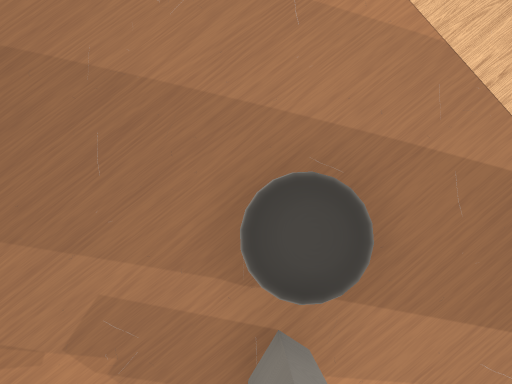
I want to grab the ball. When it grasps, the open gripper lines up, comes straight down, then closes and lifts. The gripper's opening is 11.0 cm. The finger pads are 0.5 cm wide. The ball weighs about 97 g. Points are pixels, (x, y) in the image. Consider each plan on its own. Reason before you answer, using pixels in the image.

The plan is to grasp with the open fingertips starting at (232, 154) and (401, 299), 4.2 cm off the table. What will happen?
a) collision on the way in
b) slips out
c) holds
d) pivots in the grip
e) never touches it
Way in: clear.
The fingers overlap it by 2.5 cm from their tips.
Width at the pads: 6.3 cm
Once gripped, the pads press on it about 15° from head-on.
Weight: about 97 g
Center of mass: (305, 237), 0.7 cm horizontally from the middle of where it's gripped
The pads can hold that.
Answer: c

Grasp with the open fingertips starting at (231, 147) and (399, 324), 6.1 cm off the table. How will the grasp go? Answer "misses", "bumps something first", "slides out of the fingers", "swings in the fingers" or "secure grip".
Way in: clear.
The fingers overlap it by 0.7 cm from their tips.
They meet a corner or a slope.
That's too steep for friction to hold.
Answer: slides out of the fingers

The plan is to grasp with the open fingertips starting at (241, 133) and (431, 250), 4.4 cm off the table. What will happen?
Way in: clear.
The fingers overlap it by 1.3 cm from their tips.
They meet a corner or a slope.
That's too steep for friction to hold.
Answer: It slips out as the fingers close.

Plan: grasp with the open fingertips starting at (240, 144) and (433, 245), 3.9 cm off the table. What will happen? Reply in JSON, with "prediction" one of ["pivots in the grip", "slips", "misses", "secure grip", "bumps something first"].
Way in: clear.
The fingers overlap it by 1.8 cm from their tips.
They meet a corner or a slope.
That's too steep for friction to hold.
Answer: {"prediction": "slips"}

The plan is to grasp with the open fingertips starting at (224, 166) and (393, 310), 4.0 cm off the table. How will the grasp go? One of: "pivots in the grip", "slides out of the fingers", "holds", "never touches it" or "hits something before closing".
Way in: clear.
The fingers overlap it by 2.7 cm from their tips.
Width at the pads: 6.5 cm
Once gripped, the pads press on it about 10° from head-on.
Weight: about 97 g
Center of mass: (305, 237), 0.1 cm horizontally from the middle of where it's gripped
The pads can hold that.
Answer: holds

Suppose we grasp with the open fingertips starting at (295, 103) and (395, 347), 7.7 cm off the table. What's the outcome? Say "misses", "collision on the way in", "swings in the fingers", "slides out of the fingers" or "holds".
Way in: clear.
Between the pads: nothing. They close 1.1 cm short of it.
Answer: misses

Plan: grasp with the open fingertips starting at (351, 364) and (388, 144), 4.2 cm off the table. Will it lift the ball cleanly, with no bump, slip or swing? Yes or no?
Way in: clear.
The fingers overlap it by 0.9 cm from their tips.
They only catch its edge, so the first finger pushes it aside.
Answer: No
